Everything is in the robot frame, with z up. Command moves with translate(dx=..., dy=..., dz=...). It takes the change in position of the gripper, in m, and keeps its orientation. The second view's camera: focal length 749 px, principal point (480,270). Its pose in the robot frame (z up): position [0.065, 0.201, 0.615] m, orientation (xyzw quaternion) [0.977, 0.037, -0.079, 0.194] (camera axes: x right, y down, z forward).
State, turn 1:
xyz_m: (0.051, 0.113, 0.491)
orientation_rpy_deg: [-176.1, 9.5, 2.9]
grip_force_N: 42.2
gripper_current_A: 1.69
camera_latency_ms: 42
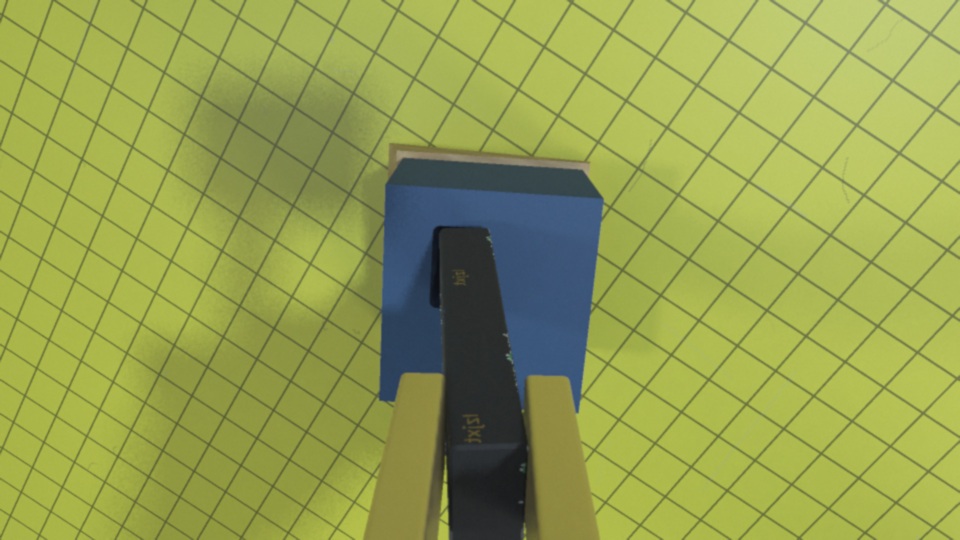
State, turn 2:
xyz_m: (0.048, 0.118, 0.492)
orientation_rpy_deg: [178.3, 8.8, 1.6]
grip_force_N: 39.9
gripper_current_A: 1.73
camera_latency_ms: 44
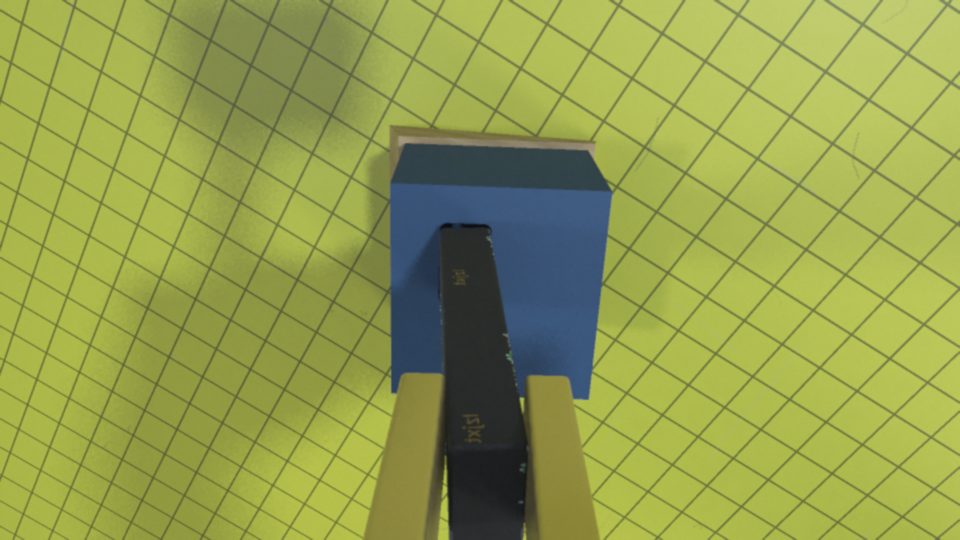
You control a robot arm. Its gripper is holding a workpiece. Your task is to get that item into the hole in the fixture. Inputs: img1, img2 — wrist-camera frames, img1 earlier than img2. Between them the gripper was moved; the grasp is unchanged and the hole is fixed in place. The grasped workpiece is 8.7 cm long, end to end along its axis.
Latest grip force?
39.9 N
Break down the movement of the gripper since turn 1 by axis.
(-0.003, 0.005, 0.001)
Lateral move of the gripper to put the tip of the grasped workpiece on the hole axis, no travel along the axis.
translate(dx=0.000, dy=-0.001, dz=0.000)
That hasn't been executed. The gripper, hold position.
translate(dx=0.000, dy=0.000, dz=0.000)
